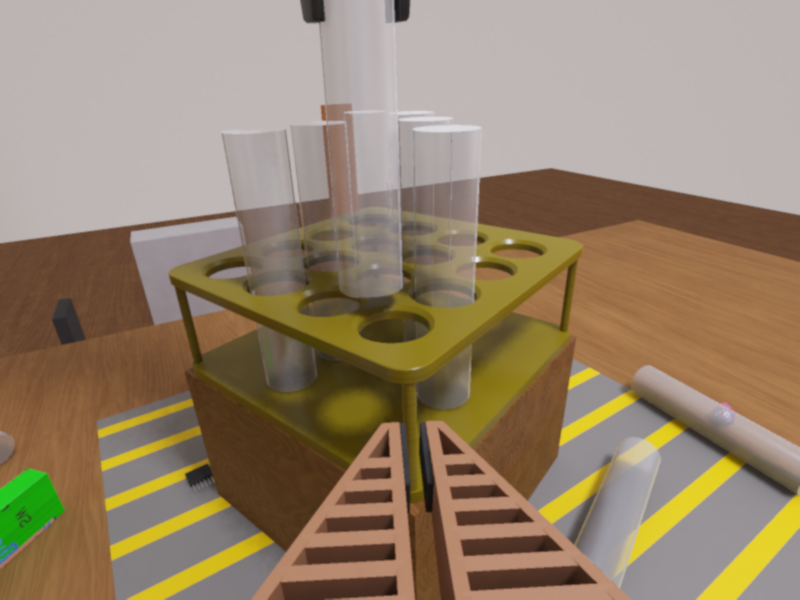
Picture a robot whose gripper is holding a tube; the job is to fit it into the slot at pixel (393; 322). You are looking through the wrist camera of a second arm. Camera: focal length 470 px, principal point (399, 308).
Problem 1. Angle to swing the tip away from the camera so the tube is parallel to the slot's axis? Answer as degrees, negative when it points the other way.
6
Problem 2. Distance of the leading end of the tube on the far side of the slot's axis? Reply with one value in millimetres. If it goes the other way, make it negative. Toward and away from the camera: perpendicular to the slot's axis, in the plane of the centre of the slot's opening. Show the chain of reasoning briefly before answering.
Tip at (371, 289), slot at (393, 322)
Gap along the axis ≈ 7.4 mm
Pushed straight in, it lands at (372, 304)
Its miss has a component of 18.5 px farther from the camera
Scale that way ≈ 1.06 px/mm
Offset = 18.5 / 1.06 = 17.5 mm
Answer: 17.5
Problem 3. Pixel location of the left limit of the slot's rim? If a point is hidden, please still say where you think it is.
(357, 324)
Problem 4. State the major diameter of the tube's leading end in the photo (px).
56 px
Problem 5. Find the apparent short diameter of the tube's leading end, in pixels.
17 px
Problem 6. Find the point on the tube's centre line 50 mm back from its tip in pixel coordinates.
(364, 167)
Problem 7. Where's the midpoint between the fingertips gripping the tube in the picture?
(357, 22)
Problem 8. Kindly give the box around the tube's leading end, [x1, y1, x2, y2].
[343, 280, 399, 298]
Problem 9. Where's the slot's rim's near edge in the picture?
(395, 340)
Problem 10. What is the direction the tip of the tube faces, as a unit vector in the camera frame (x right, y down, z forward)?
[0.03, 0.94, 0.35]
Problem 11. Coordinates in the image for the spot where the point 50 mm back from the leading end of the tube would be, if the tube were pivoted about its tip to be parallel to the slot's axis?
(364, 169)
